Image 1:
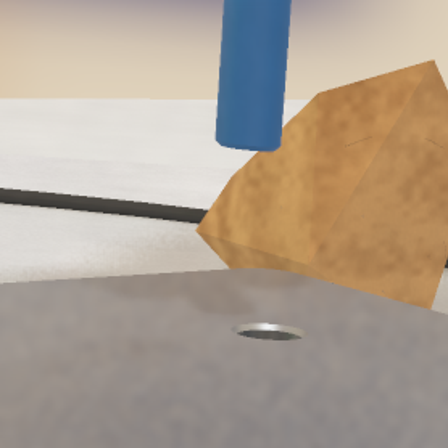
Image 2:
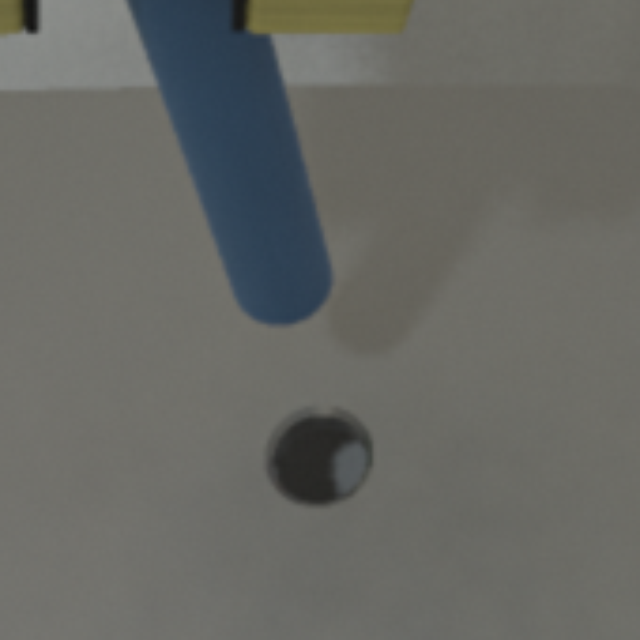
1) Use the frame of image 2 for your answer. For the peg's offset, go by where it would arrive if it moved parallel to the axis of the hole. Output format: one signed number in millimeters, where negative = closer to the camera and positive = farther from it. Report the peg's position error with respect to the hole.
5.2
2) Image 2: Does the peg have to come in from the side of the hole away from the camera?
Yes
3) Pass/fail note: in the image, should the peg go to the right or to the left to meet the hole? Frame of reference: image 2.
To the left
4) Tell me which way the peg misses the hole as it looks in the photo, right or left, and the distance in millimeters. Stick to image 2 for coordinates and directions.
Right, 1.8 millimeters
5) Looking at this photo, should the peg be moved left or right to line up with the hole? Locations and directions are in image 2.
It should be moved left.
